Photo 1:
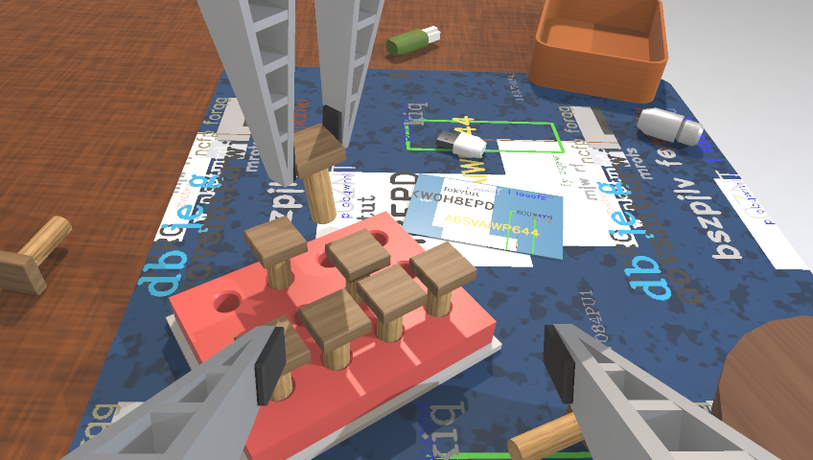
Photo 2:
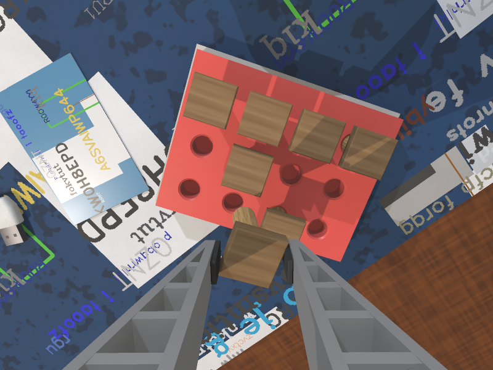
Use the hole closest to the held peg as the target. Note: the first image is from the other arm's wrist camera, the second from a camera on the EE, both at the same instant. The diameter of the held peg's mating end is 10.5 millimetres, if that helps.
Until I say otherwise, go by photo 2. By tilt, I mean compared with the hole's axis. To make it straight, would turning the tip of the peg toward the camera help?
No
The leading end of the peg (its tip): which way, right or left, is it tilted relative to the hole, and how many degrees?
Left, 6°
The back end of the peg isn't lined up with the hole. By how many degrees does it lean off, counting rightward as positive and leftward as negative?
+6°
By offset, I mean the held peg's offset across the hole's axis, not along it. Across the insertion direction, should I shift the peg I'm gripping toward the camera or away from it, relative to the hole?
I should shift it away from the camera.
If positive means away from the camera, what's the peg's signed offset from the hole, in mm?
-4.7 mm
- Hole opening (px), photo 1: [329, 258]
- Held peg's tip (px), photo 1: [324, 215]
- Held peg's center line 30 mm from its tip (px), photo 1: [312, 159]
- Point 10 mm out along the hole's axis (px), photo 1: [329, 242]
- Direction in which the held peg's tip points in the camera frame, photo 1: [0.05, 0.71, 0.70]
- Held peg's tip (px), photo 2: [243, 217]
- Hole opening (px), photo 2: [233, 203]
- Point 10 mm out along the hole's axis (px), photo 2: [232, 209]
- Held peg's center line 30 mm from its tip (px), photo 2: [251, 249]
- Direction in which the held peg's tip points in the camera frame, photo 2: [-0.10, -0.31, 0.95]
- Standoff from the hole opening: 0.0324 m
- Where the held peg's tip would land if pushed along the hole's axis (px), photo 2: [244, 196]
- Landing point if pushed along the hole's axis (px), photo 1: [326, 269]
